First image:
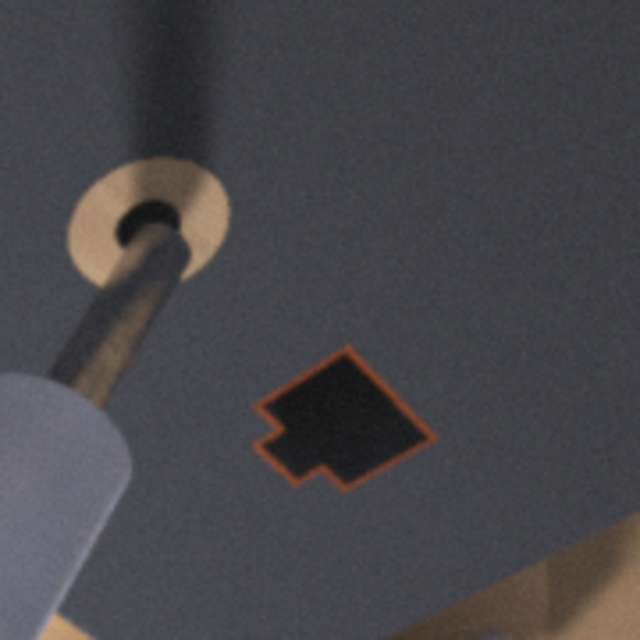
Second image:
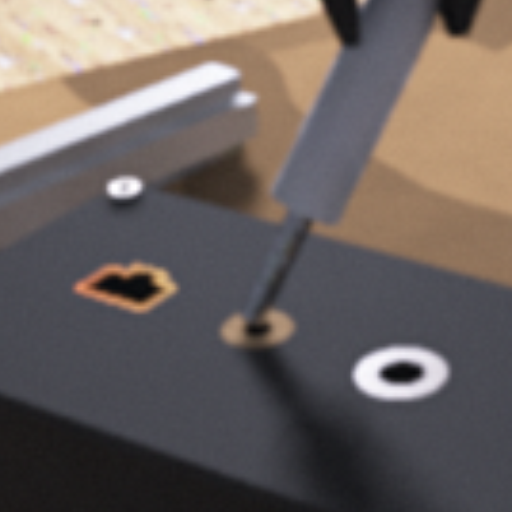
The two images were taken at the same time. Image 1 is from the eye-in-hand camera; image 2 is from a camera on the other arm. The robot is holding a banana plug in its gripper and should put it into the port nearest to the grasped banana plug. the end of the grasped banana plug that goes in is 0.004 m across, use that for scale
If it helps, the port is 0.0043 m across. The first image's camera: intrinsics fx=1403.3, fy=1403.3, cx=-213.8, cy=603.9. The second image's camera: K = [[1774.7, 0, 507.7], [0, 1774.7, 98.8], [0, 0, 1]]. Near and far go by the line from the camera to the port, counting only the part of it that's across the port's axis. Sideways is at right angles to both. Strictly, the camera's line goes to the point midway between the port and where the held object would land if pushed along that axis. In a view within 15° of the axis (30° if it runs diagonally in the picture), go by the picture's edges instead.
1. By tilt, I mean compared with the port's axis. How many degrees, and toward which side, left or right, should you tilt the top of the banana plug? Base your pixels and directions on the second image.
29 degrees, left
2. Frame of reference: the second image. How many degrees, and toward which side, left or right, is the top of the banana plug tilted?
29 degrees, right
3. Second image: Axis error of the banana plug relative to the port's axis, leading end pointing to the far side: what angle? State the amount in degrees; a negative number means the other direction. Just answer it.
-13
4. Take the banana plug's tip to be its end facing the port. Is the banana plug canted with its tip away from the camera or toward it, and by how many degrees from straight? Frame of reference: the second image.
Tip toward the camera, 13°
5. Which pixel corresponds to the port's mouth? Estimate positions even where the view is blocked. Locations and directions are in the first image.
(147,227)
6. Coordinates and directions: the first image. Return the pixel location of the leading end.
(165,243)
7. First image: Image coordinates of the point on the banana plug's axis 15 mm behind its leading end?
(67,405)
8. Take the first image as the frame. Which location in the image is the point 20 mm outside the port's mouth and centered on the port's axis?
(207,441)
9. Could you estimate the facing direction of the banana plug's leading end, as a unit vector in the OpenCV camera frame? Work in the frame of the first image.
[0.50, -0.75, 0.43]
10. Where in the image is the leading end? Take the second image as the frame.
(249,322)
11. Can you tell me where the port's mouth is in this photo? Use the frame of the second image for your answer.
(257,328)
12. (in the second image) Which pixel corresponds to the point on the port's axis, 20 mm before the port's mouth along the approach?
(248,201)
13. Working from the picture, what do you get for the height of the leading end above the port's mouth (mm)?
0.9
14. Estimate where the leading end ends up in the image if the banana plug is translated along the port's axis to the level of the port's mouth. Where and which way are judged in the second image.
(249,327)
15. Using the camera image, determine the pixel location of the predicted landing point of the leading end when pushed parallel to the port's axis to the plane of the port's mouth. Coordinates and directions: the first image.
(163,235)
